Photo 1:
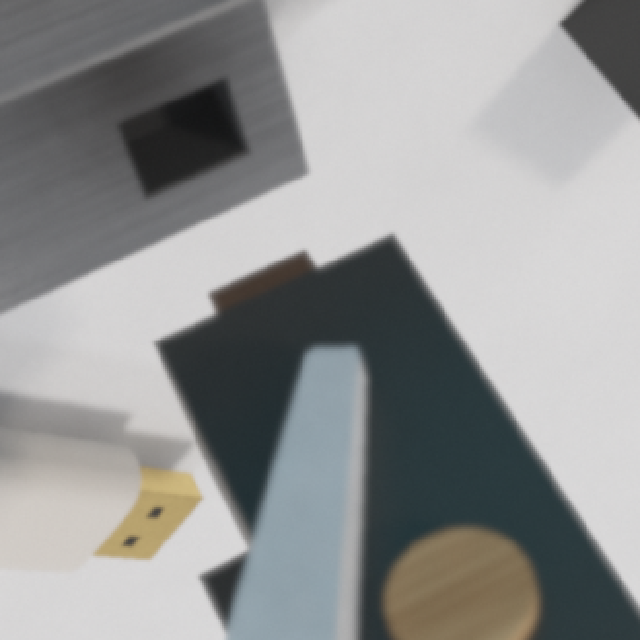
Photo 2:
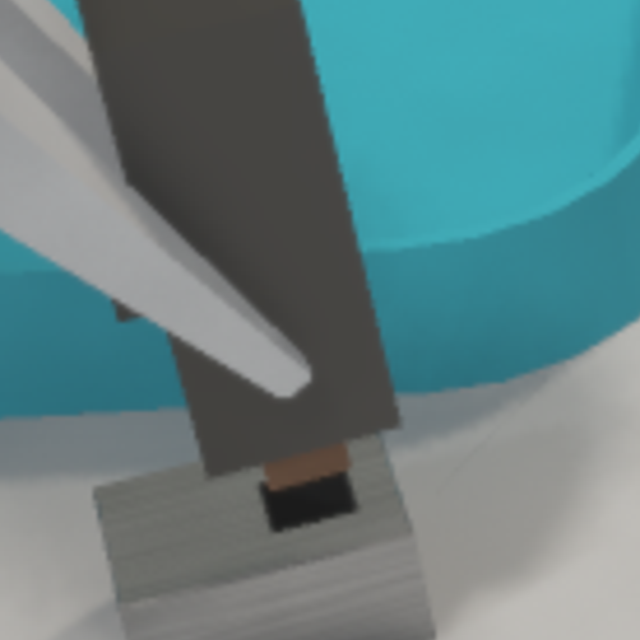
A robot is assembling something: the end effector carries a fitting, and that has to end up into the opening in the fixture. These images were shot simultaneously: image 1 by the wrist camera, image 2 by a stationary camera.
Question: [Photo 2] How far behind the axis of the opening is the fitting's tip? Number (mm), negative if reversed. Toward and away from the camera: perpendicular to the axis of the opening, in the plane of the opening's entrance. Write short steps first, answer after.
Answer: Photo 2: leading end at [304, 459], opening at [308, 497]
Photo 1: leading end at [267, 301], opening at [186, 139]
Let g be the gap along the axis, d the offset away from photo 2's camera, and s the offset to the right in photo 2
s ≈ 0.6 mm
In photo 2 it looks 4.3 mm out along the axis: 0.81 g + 0.59 d = 4.3
In photo 1 it looks 16.3 mm out along the axis: 0.73 g - 0.67 d + 0.13 s = 16.3
Solving: g = 12.8 mm, d = -10.3 mm
=> -10.3
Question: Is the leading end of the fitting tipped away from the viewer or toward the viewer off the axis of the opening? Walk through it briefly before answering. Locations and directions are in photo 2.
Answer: If it were straight, the fitting would be seen about 55° from end-on
It's seen about 57° from end-on
Its rear end leans 57 - 55 = 2° away from the viewer, so its leading end points toward the viewer
=> Toward
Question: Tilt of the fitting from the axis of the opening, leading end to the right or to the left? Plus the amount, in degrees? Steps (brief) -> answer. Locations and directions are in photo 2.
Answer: Leading end at [304, 459]
50 mm back along its center line: [206, 78]
If it were straight, that would be at [219, 84]
The difference has a component of 11.7 px to the left
At about 9.53 px/mm, that's 11.7 / 9.53 = 1.2 mm
Its rear end leans asin(1.2 / 50) = 1° that way, so its leading end points to the right
=> Right, 1 degree
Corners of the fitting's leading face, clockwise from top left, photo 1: [209, 291], [303, 249], [321, 310], [231, 351]
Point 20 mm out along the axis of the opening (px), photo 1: [277, 289]
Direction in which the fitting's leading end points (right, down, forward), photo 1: [-0.51, -0.66, 0.55]
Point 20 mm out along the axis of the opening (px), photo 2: [276, 359]
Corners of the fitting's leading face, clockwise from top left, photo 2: [259, 448], [336, 427], [350, 469], [271, 491]
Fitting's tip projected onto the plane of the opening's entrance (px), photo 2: [324, 546]
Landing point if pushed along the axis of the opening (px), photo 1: [211, 209]
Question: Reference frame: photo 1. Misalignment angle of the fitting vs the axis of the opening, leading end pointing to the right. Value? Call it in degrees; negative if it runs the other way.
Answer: 1
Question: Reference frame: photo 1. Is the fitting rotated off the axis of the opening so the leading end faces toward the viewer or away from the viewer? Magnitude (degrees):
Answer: Away, 2 degrees
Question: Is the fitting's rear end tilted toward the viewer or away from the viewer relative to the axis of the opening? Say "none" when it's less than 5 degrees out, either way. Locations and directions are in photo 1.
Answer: none
